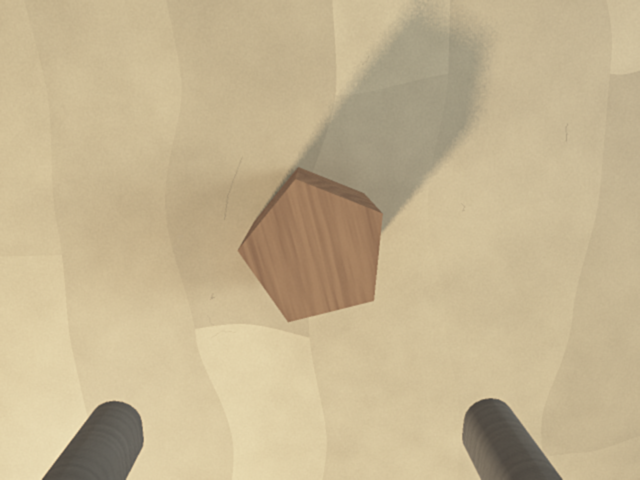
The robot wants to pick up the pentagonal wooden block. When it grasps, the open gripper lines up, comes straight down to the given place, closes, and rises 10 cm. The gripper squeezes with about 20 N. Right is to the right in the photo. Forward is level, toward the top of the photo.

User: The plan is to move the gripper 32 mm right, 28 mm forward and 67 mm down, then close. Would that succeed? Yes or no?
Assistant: No
